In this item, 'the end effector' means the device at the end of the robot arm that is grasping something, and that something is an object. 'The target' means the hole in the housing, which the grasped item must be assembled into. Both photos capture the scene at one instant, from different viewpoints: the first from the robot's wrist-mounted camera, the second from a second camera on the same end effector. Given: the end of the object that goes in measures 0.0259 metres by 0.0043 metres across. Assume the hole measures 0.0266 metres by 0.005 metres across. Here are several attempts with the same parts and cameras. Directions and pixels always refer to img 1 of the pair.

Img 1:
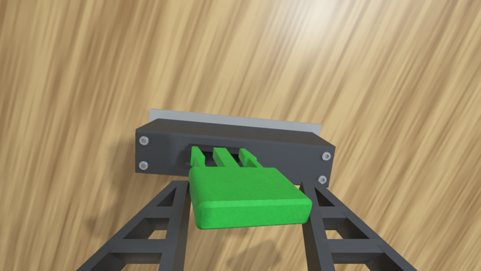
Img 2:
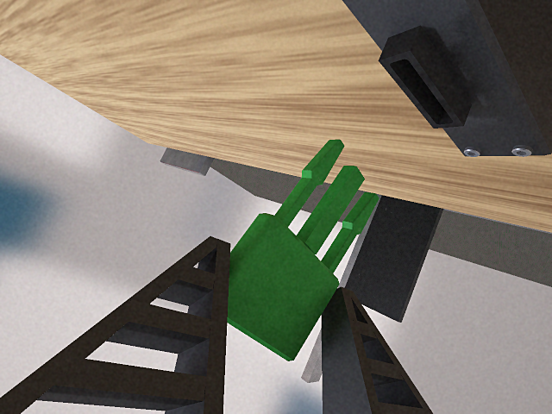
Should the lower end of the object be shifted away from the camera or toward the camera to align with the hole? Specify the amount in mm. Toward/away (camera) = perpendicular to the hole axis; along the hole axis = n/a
away, 10 mm
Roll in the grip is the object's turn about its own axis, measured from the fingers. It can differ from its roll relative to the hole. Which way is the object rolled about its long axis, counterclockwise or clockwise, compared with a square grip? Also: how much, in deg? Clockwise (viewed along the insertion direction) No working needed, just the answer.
clockwise, 7°

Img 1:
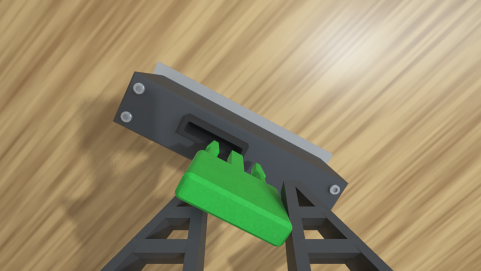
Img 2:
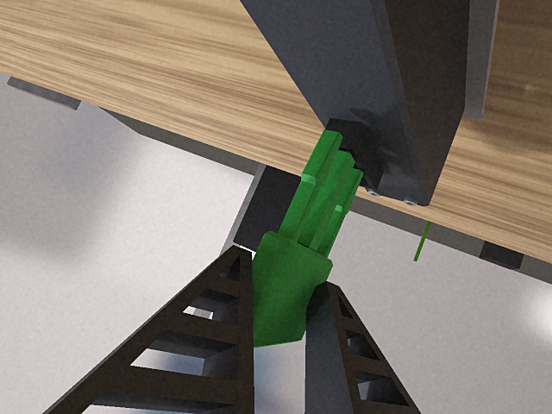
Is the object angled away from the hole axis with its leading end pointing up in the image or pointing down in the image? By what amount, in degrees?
down, 1°
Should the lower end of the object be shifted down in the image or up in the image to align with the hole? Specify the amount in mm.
up, 7 mm
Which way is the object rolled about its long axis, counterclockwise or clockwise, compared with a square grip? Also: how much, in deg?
clockwise, 29°

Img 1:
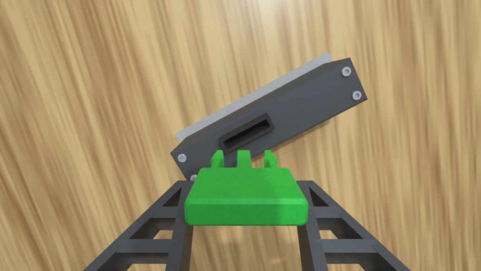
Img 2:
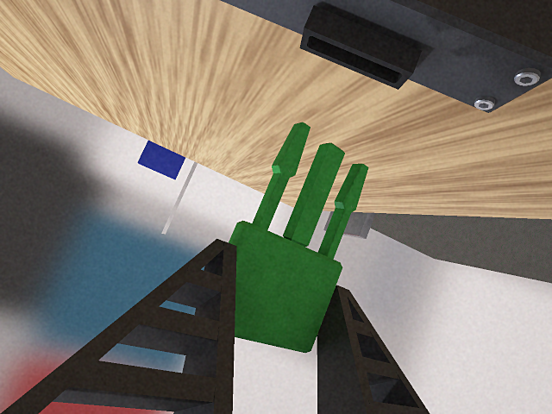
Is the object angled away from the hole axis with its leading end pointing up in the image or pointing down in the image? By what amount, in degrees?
0°
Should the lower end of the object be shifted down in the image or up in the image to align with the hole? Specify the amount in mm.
up, 4 mm
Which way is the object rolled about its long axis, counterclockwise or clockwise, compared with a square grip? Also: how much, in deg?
0°
